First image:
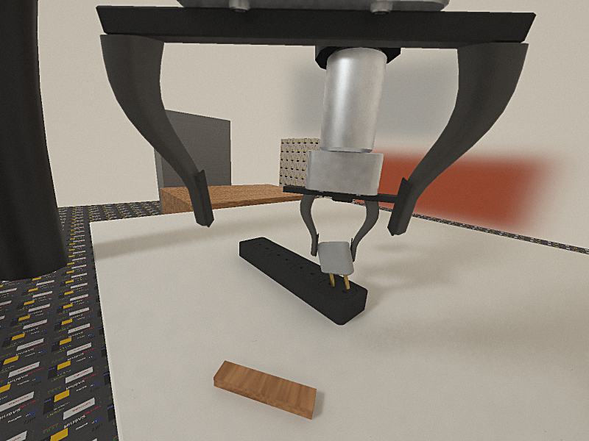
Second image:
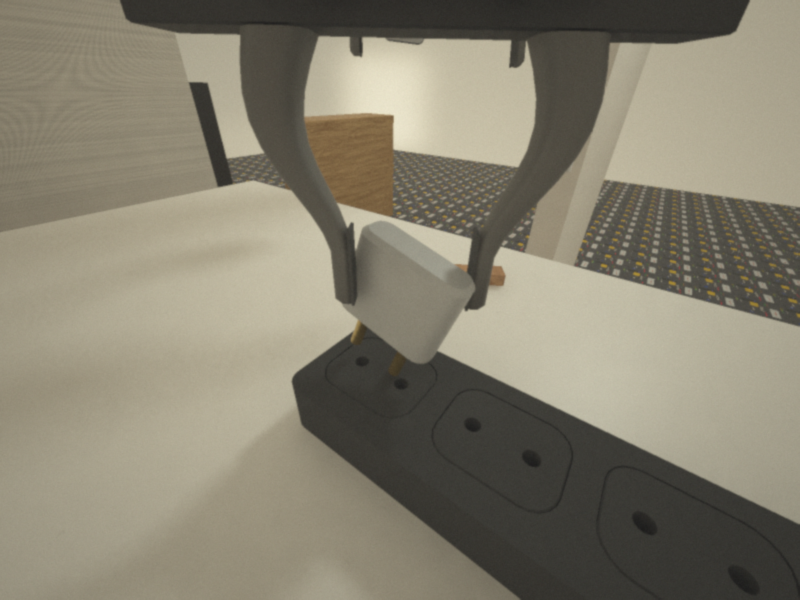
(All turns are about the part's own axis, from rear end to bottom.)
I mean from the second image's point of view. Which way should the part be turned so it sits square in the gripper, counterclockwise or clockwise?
Counterclockwise
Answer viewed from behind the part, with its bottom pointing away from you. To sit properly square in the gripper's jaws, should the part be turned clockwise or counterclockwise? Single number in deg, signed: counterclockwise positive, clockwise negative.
32
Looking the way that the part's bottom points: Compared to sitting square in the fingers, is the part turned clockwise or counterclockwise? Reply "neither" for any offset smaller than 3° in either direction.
Clockwise
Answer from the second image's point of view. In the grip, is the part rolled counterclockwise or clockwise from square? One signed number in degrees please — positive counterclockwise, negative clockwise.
-32
